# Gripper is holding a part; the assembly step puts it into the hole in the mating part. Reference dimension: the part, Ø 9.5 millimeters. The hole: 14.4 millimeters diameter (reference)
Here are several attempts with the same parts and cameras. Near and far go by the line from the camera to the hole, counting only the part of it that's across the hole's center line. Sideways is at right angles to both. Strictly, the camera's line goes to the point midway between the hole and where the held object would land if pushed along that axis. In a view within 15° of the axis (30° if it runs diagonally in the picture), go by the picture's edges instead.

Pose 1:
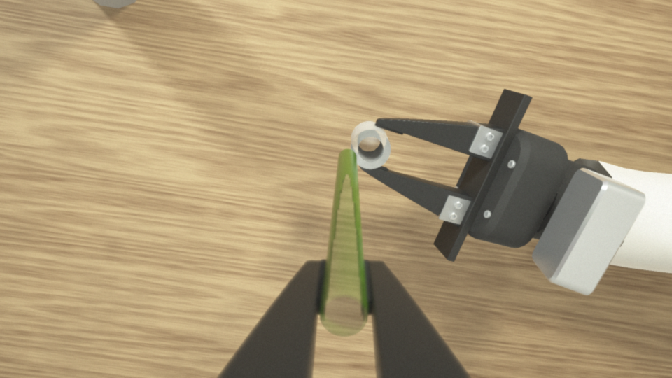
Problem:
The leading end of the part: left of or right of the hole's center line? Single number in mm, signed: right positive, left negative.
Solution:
-12.6

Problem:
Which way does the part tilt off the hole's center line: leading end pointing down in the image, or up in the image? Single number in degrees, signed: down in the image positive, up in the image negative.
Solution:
0

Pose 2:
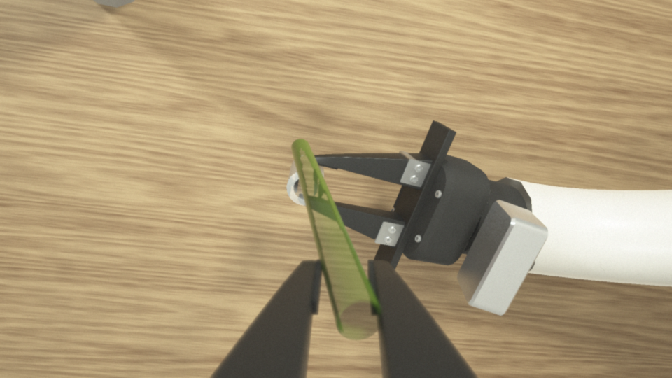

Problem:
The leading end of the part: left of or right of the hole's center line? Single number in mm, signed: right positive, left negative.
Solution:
-5.3

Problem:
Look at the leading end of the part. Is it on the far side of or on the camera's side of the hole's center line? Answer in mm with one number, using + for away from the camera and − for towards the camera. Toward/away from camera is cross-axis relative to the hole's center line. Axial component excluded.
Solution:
-32.4

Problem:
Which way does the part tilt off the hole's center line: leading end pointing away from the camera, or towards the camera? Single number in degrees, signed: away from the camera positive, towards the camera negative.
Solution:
2

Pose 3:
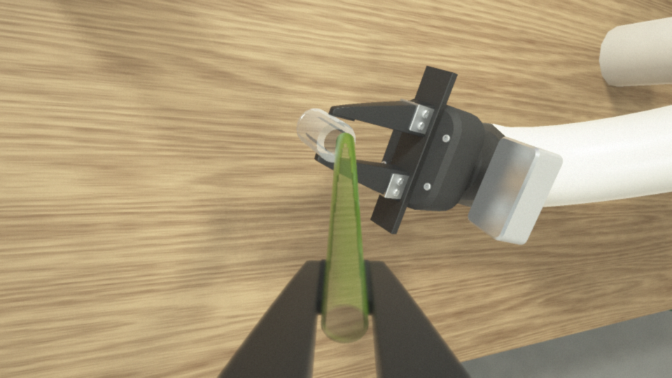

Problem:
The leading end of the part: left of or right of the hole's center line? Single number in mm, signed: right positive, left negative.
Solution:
0.0

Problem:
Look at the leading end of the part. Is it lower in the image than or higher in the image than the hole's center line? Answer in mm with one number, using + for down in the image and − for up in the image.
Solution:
-3.5

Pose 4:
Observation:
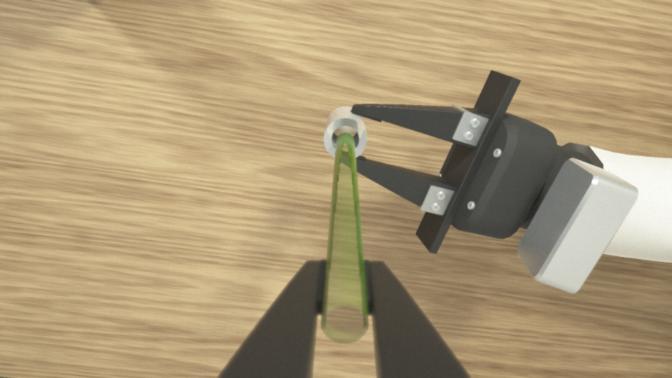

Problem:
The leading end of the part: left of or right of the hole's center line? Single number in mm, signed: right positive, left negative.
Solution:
0.0

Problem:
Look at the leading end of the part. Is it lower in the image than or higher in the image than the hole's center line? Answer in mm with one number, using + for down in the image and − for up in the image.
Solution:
0.0

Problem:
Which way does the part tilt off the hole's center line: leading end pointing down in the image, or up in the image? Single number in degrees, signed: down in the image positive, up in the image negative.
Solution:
0

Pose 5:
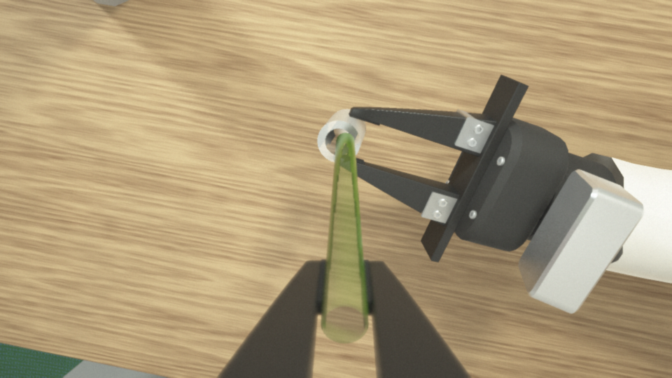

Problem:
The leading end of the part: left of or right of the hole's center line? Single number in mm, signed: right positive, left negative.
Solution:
2.8

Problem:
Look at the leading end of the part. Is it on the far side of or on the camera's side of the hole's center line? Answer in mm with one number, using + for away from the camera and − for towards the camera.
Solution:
-2.9

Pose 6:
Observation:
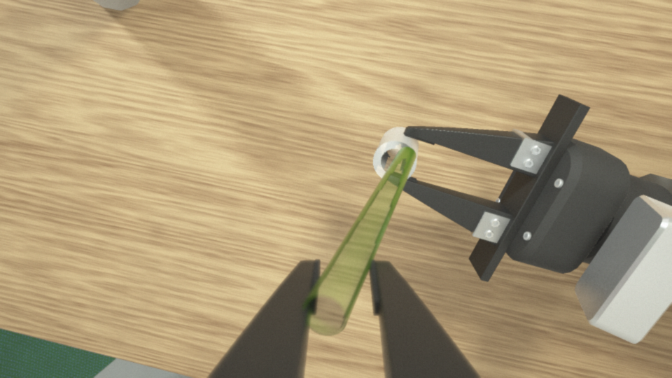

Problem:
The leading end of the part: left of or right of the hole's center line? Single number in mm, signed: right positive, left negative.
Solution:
5.2

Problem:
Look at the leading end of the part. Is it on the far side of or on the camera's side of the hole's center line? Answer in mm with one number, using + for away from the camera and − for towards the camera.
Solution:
-5.8

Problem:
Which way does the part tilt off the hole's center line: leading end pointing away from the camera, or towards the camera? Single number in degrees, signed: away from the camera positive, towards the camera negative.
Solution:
2

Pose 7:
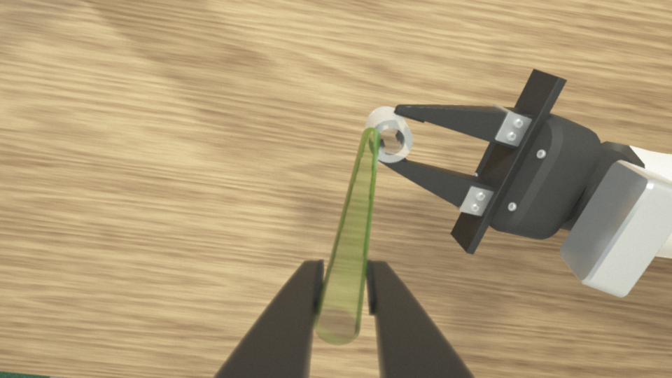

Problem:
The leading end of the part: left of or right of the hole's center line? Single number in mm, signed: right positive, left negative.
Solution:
-8.8

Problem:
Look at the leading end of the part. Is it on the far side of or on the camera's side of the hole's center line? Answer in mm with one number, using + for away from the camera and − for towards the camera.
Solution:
-5.9

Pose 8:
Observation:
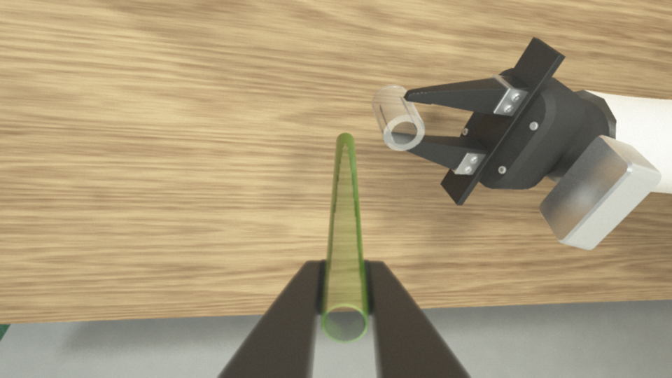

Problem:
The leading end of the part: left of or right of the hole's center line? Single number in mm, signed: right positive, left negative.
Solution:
-30.1

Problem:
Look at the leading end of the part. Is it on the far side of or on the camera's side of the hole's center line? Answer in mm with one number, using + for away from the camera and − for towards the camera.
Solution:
-12.3

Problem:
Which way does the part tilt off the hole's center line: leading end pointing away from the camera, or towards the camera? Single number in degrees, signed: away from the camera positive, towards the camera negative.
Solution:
21
